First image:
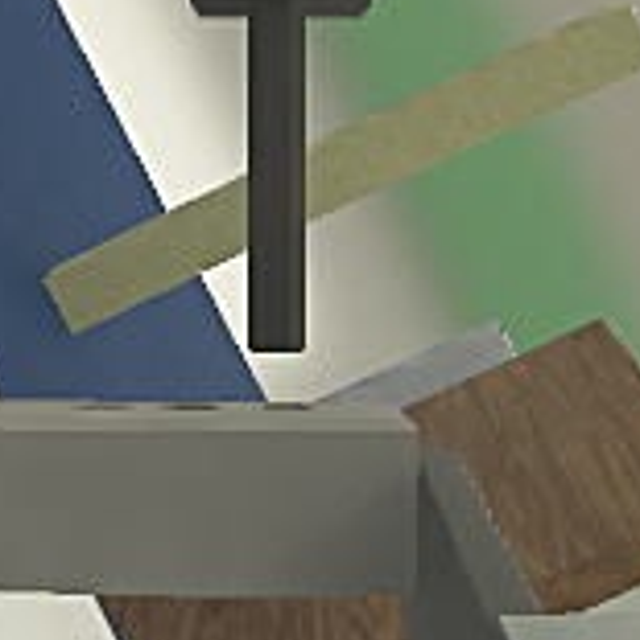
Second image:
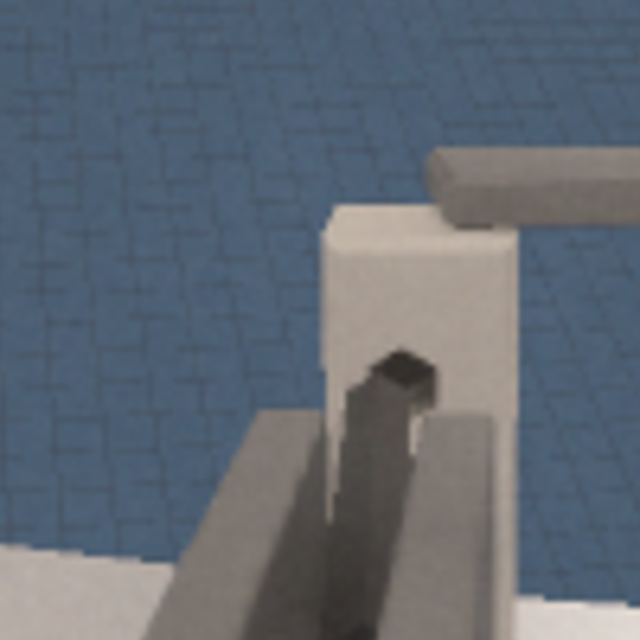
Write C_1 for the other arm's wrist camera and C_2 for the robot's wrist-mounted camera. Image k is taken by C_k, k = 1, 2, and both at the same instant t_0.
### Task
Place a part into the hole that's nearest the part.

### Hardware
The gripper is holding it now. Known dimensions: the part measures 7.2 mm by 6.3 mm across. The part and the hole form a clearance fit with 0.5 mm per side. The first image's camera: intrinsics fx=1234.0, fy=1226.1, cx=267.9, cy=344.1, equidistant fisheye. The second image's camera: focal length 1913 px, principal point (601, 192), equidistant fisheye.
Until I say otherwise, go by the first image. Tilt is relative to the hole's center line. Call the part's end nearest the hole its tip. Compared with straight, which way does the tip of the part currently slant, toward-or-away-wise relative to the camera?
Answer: Away from the camera
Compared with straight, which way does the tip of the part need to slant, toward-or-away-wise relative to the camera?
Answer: Toward the camera
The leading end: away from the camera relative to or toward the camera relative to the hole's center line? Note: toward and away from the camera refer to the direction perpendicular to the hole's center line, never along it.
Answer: Away
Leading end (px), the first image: (276, 350)
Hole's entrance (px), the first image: (280, 407)
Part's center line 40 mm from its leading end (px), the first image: (276, 29)
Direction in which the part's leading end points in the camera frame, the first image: [0.00, 0.99, 0.10]
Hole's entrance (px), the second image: (402, 386)
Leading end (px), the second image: (377, 407)
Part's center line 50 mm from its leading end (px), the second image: (368, 585)
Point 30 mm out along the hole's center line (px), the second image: (388, 473)
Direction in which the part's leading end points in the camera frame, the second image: [-0.10, -0.16, 0.98]
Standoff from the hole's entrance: 6.8 mm
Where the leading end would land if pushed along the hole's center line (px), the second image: (381, 390)
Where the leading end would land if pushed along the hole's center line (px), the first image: (276, 405)
